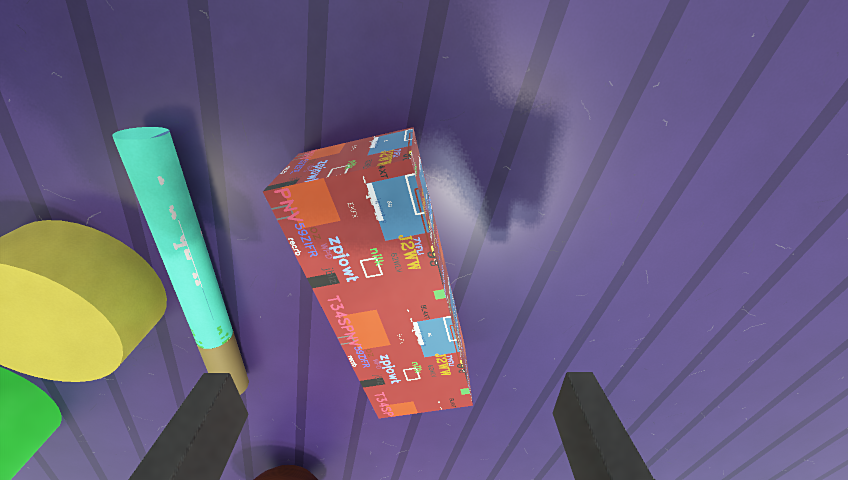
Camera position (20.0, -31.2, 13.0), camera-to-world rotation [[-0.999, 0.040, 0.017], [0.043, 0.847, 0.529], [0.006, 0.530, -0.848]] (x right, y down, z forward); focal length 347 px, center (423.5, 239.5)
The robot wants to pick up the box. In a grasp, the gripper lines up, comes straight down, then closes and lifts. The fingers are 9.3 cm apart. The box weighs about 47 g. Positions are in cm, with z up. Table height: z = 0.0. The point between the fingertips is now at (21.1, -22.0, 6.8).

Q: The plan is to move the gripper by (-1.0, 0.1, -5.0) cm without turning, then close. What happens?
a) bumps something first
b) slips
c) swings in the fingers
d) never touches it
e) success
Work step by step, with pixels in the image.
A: Open fingertips: (319, 286) and (543, 285)
Their height above the table: 1.8 cm
Way in: clear.
The fingers overlap it by 1.7 cm from their tips.
Width at the pads: 4.7 cm
Once gripped, the pads press on it about 5° from head-on.
Weight: about 47 g
Center of mass: (393, 291), 0.3 cm horizontally from the middle of where it's gripped
The pads can hold that.
Answer: e

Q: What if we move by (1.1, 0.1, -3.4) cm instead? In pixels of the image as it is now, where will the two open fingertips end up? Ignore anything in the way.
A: (251, 316) and (498, 315)

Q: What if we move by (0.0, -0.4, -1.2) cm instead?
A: (252, 352) and (548, 351)

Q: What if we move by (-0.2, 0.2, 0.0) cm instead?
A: (248, 399) and (563, 398)
